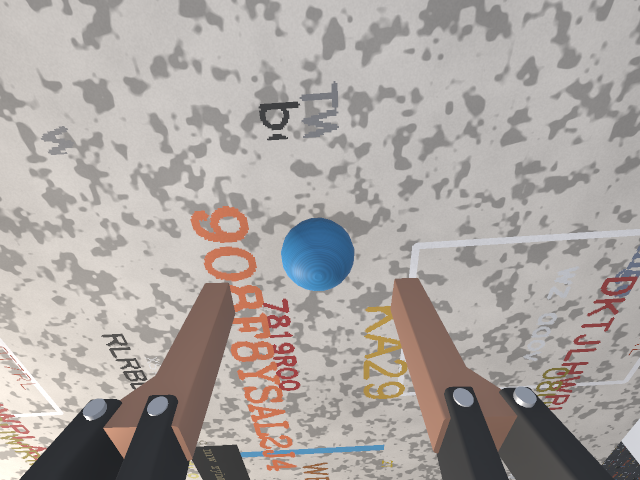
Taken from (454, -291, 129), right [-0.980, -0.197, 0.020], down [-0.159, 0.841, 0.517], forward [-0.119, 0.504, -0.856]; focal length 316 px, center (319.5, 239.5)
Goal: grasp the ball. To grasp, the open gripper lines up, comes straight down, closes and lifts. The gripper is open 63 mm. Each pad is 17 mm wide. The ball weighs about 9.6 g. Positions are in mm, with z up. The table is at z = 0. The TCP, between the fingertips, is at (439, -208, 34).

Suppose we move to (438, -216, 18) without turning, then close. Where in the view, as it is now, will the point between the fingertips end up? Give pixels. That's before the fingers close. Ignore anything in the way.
(317, 260)

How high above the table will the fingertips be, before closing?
18 mm

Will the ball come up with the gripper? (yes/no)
yes

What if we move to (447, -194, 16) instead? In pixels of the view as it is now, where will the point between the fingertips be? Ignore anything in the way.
(288, 292)
